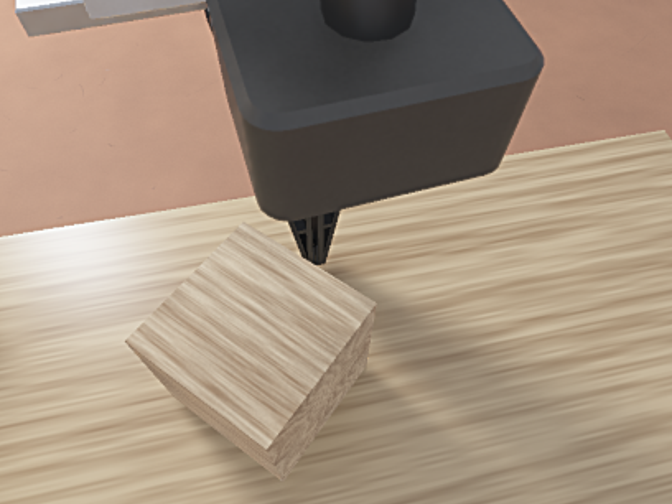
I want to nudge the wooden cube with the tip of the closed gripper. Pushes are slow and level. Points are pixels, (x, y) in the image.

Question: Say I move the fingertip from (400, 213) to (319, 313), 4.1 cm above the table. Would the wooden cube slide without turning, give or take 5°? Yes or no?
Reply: No
